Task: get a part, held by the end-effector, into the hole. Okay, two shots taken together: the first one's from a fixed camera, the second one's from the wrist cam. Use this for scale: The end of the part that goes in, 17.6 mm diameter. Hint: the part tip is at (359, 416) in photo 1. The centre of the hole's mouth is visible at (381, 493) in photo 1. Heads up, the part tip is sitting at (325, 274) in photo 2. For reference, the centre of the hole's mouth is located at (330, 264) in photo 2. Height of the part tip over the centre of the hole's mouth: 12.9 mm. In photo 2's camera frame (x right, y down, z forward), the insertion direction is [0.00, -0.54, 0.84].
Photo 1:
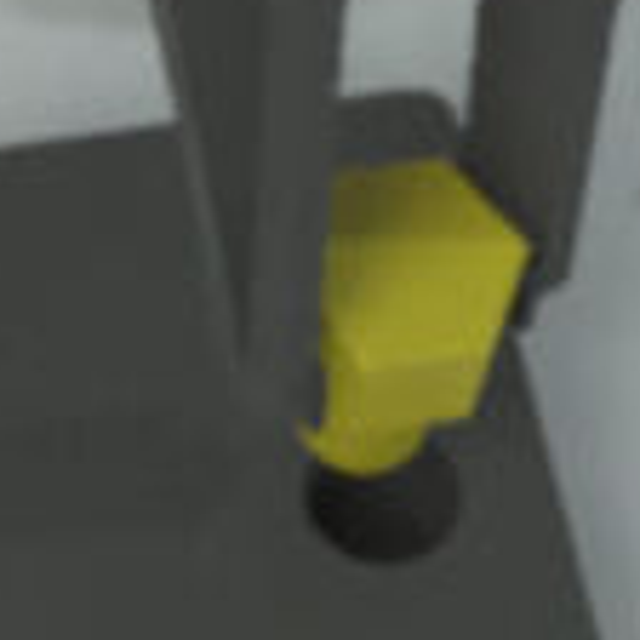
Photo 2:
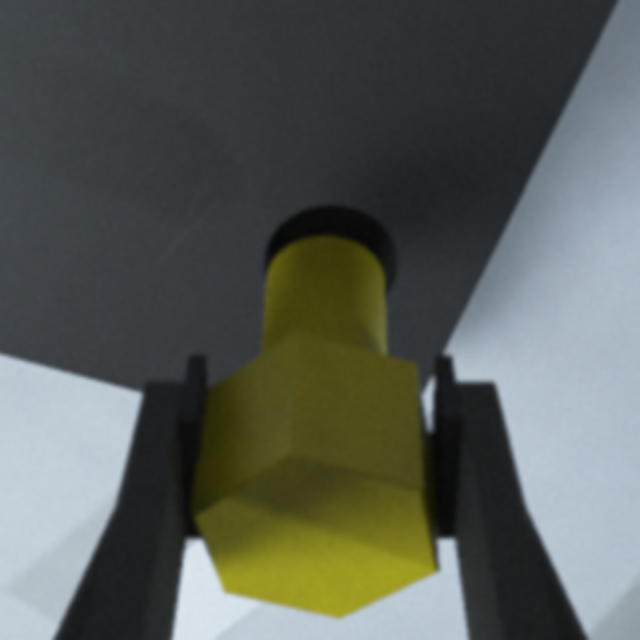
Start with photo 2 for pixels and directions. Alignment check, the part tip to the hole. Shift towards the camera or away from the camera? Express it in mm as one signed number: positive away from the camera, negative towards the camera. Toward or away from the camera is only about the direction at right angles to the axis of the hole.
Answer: 5.8
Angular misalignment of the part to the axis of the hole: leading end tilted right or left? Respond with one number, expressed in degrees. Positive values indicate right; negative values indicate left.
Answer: 1.3
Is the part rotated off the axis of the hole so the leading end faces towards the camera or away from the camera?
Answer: Towards
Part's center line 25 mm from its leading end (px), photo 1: (382, 343)
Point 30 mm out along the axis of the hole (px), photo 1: (396, 381)
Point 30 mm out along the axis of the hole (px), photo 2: (332, 372)
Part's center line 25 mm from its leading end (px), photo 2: (322, 391)
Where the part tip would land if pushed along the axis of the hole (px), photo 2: (325, 233)
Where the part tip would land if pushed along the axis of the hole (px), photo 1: (354, 464)
